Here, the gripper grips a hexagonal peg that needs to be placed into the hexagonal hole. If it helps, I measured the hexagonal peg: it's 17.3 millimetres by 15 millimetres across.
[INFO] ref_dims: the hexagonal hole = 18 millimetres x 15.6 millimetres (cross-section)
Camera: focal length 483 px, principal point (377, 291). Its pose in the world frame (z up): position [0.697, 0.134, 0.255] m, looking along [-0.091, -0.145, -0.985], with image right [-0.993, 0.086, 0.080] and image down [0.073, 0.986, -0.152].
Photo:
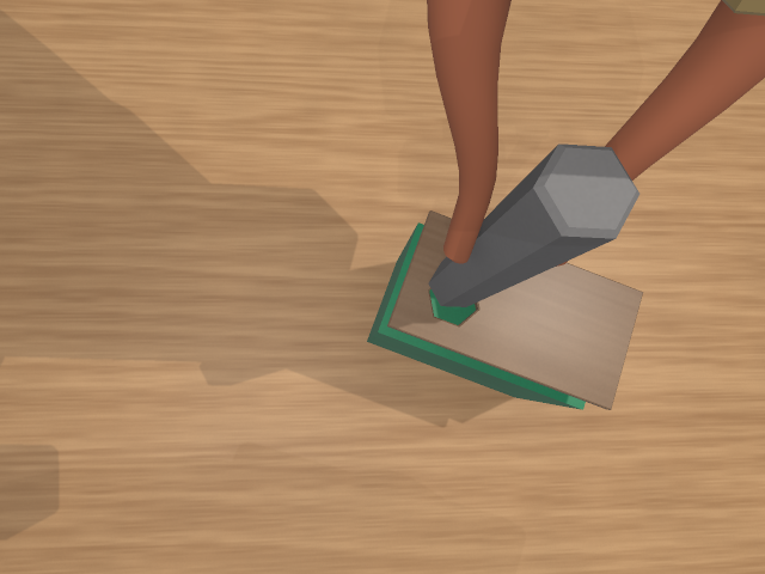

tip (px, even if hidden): (452, 285)
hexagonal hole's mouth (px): (454, 299)
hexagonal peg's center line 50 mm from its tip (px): (502, 250)
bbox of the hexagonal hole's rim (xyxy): [430, 275, 478, 324]
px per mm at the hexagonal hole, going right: 2.9
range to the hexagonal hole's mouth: 16.7 cm
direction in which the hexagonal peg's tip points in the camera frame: [-0.08, 0.15, 0.99]
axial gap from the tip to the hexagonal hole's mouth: 2.8 mm
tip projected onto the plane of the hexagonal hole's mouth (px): (451, 286)
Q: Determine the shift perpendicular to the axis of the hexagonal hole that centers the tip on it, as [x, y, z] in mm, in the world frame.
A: [-0.6, 4.7, 0.0]
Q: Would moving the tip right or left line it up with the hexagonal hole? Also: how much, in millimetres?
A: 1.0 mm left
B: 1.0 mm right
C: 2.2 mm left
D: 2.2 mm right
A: B
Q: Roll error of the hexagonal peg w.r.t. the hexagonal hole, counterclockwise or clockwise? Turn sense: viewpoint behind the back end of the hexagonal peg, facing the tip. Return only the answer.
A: counterclockwise
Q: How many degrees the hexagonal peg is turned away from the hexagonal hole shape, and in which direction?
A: 19° counterclockwise
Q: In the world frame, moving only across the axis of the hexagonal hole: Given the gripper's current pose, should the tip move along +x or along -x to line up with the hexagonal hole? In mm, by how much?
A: -x, 0.6 mm
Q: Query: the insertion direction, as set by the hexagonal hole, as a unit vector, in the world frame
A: [0.00, 0.00, -1.00]
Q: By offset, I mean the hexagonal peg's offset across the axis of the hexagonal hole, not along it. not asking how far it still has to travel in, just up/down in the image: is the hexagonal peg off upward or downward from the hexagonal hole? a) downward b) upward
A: b
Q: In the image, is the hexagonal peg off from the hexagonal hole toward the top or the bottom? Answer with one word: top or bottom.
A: top
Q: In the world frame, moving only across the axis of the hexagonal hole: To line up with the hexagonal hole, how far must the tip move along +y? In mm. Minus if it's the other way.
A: 4.7
